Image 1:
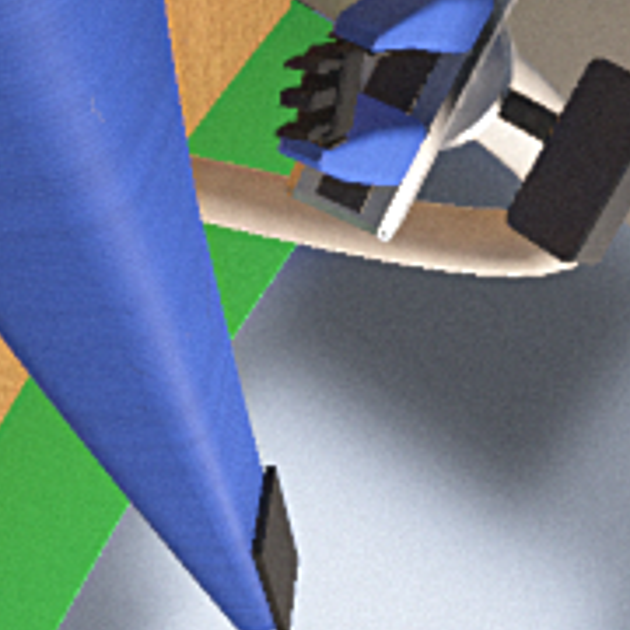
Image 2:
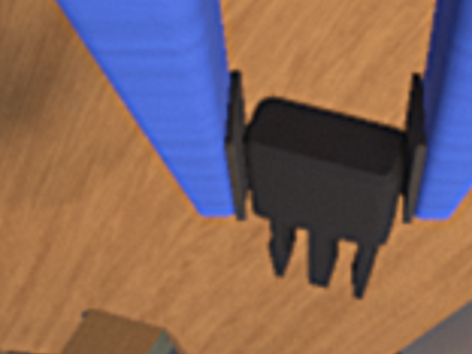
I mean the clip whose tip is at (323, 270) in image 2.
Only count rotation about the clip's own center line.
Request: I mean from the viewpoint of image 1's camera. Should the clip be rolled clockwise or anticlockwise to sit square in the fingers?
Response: clockwise

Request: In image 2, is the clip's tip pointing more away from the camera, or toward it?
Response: away

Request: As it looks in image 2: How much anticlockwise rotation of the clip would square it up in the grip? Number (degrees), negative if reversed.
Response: 16.2

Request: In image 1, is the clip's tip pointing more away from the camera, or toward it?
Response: toward

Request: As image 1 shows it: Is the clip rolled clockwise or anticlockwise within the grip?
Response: anticlockwise

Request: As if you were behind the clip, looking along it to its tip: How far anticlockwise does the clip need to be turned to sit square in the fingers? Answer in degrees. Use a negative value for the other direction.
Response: 16.2
